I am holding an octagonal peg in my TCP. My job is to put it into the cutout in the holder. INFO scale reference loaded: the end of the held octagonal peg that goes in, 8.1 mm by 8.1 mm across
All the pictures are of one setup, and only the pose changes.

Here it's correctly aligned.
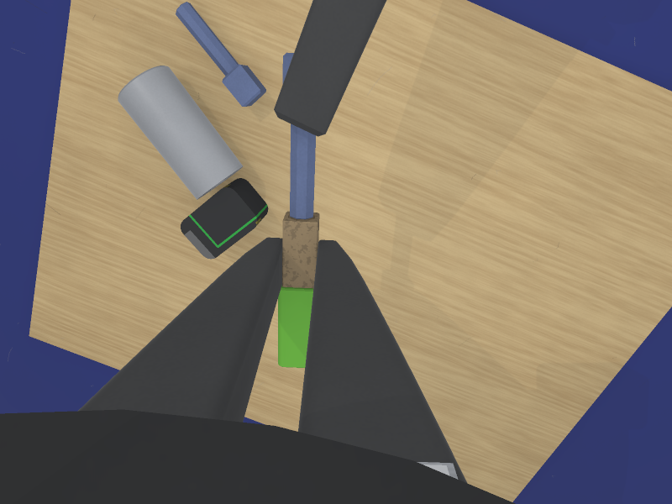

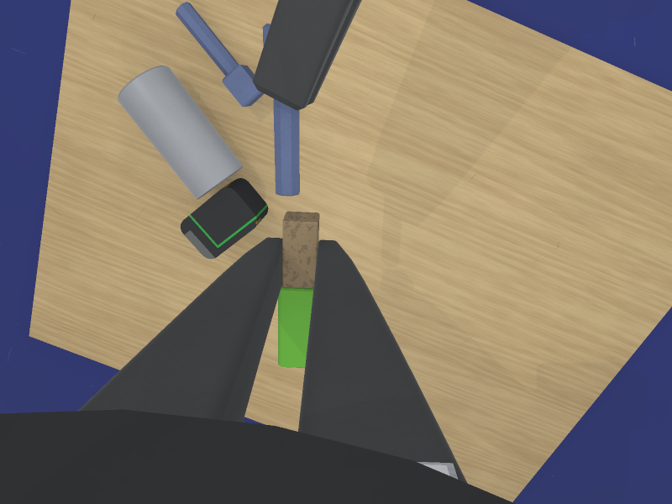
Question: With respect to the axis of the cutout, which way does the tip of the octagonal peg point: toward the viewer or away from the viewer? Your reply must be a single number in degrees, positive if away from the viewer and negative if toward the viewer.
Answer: -2

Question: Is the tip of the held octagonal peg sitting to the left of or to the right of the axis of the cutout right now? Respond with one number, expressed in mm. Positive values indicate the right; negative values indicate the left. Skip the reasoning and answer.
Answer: -5.0

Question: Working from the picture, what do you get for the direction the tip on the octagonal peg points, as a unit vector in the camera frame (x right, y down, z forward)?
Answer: [-0.02, 0.94, 0.34]

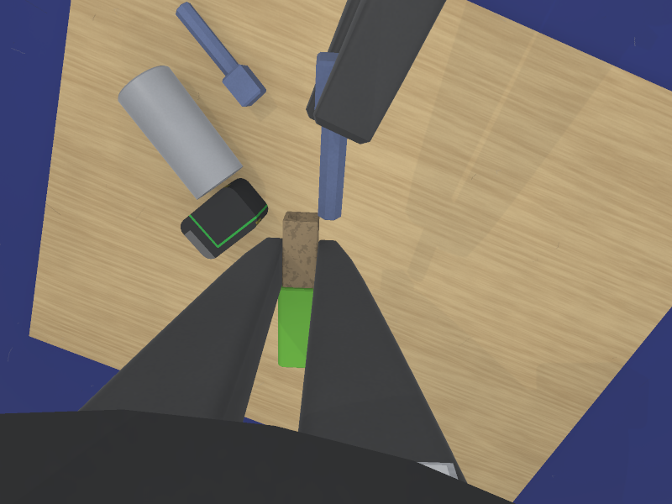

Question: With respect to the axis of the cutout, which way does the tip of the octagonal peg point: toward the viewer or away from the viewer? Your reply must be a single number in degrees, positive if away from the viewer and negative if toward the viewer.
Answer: 16

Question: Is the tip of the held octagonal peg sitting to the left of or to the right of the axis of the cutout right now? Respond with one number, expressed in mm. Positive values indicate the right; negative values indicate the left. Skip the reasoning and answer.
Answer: 9.7

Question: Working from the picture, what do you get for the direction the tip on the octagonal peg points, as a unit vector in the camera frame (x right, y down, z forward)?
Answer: [-0.06, 0.79, 0.60]

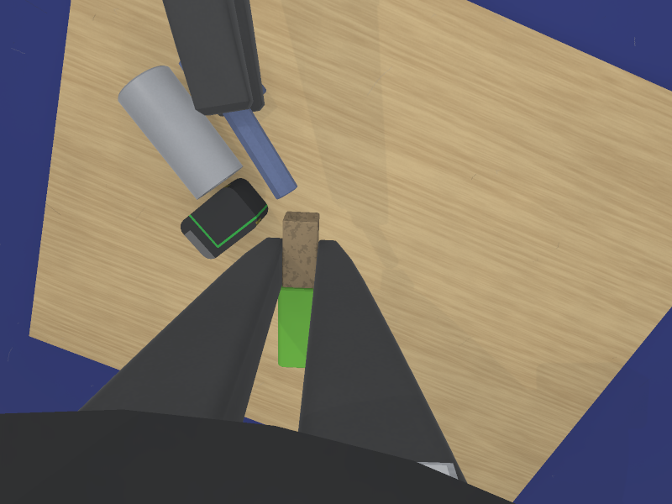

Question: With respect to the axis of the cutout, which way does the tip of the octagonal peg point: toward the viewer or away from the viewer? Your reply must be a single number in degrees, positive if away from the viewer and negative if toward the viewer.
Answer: -9

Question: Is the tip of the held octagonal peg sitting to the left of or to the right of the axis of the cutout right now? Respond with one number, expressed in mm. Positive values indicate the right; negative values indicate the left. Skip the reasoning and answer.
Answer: -5.0

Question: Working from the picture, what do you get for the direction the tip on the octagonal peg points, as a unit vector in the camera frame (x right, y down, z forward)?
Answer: [0.51, 0.83, 0.24]

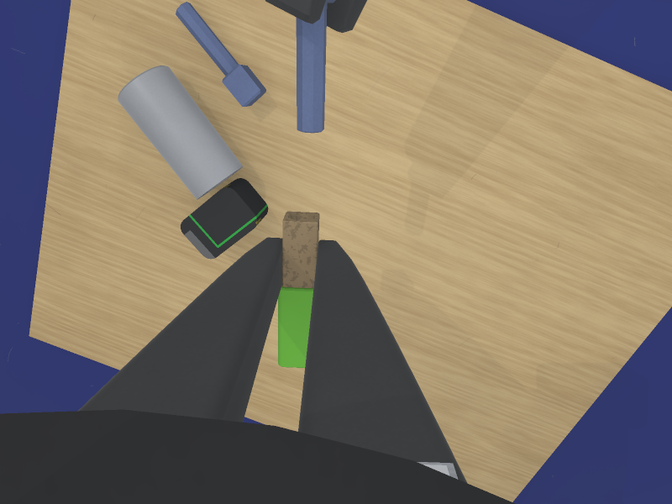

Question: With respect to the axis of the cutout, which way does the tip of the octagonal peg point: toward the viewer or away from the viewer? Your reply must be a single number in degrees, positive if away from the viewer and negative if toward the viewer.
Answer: 5

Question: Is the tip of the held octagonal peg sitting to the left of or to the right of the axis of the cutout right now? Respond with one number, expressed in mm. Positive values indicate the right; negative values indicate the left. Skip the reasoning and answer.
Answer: 2.3

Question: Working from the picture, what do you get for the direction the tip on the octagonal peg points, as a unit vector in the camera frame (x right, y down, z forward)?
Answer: [-0.04, 0.89, 0.45]

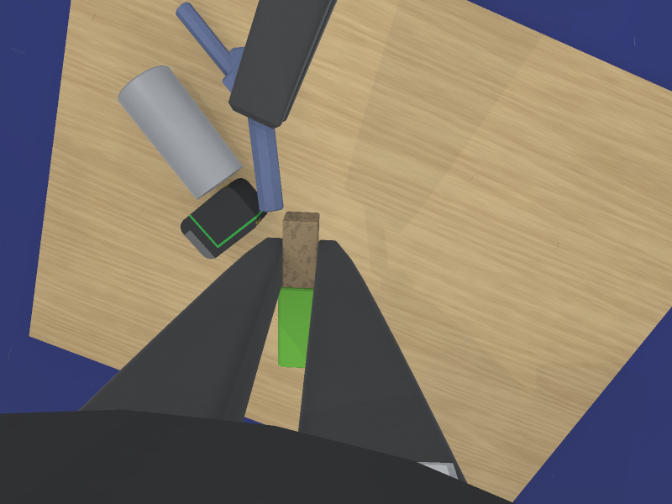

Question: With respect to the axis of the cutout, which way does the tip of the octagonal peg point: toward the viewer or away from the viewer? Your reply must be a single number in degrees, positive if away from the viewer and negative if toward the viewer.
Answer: -7

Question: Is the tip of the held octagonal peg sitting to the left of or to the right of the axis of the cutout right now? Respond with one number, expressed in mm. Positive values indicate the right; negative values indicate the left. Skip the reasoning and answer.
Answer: -10.5

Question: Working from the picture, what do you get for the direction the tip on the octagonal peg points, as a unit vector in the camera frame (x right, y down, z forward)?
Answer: [0.08, 0.96, 0.27]

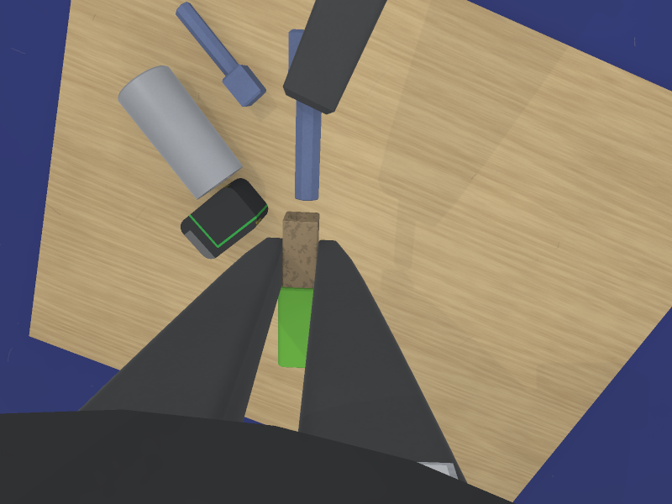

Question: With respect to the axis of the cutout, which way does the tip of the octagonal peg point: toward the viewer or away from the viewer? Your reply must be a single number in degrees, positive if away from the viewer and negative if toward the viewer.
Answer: -3

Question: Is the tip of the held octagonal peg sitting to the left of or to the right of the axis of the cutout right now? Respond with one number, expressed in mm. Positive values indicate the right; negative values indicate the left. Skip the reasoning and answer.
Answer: 1.6

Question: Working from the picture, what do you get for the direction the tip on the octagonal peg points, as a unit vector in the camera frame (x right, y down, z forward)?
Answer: [-0.05, 0.95, 0.32]

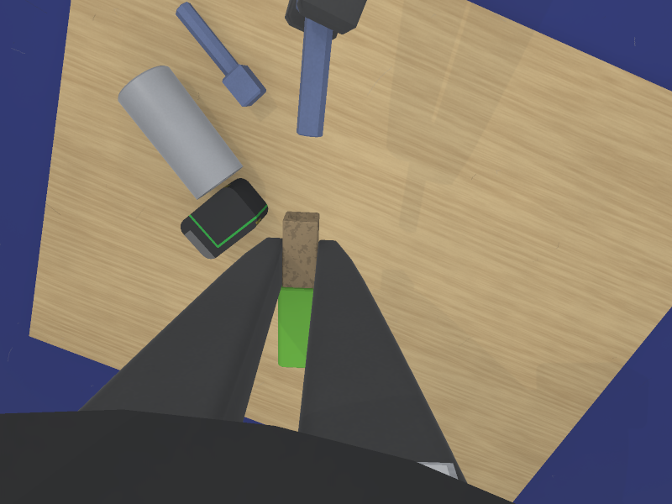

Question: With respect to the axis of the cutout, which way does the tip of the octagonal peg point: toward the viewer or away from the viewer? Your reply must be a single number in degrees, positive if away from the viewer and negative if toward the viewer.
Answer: 0

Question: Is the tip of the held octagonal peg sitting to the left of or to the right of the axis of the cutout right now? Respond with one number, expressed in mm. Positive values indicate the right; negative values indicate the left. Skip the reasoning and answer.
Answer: 1.9

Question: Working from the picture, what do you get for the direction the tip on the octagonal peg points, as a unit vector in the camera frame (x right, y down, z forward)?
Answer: [-0.11, 0.92, 0.37]
